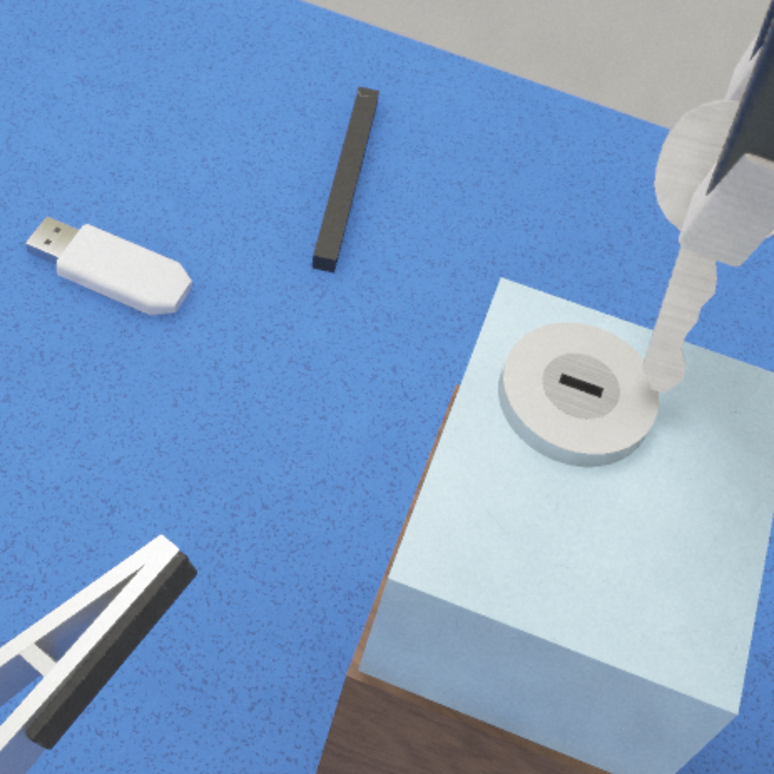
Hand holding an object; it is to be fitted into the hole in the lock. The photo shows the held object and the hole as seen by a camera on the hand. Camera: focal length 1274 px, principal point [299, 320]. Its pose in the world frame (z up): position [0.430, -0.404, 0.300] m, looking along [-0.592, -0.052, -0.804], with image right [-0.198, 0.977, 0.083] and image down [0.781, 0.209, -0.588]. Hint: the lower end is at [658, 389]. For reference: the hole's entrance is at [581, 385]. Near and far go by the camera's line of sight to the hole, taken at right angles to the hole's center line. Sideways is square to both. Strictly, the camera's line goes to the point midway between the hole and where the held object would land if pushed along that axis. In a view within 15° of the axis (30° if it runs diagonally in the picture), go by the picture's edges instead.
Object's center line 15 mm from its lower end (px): [686, 304]
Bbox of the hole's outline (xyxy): [558, 373, 603, 398]
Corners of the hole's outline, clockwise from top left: [561, 373], [603, 388], [600, 398], [558, 383]
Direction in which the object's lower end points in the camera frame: [-0.20, 0.92, 0.34]
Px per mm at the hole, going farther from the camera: 4.8
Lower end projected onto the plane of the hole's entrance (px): [652, 398]
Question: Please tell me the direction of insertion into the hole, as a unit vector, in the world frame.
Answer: [0.00, 0.00, -1.00]
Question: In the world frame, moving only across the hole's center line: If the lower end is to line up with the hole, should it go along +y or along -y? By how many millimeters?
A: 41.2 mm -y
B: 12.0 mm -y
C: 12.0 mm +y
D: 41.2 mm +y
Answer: B
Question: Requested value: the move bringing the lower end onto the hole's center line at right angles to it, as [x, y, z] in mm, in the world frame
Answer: [0.4, -12.0, 0.0]
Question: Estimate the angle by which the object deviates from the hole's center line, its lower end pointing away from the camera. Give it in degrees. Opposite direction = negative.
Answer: -33
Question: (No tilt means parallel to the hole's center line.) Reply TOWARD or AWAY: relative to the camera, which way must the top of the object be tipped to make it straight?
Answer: TOWARD
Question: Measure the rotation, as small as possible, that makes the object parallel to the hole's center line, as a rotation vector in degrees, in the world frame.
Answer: [2, 34, 0]
